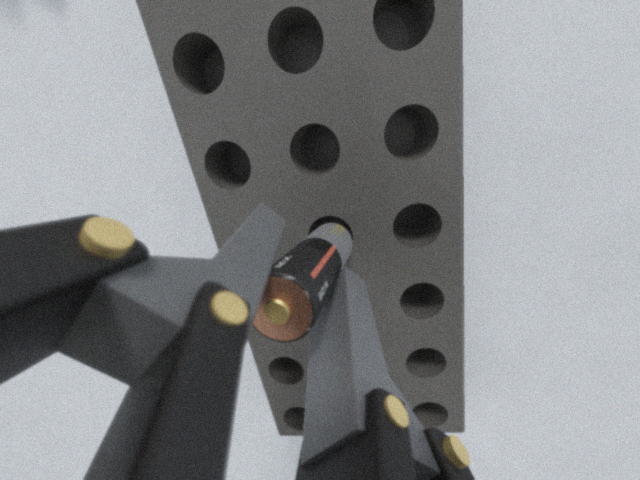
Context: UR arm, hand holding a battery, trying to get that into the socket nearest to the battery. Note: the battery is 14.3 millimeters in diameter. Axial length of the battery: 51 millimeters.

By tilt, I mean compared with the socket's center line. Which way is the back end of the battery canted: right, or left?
It's canted left.

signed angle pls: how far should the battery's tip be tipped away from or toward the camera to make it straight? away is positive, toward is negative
-6°

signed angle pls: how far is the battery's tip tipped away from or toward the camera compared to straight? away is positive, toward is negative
+6°

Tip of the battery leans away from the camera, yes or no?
Yes

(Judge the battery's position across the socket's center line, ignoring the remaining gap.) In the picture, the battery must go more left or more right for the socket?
More left

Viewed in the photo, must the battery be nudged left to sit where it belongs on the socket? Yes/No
Yes
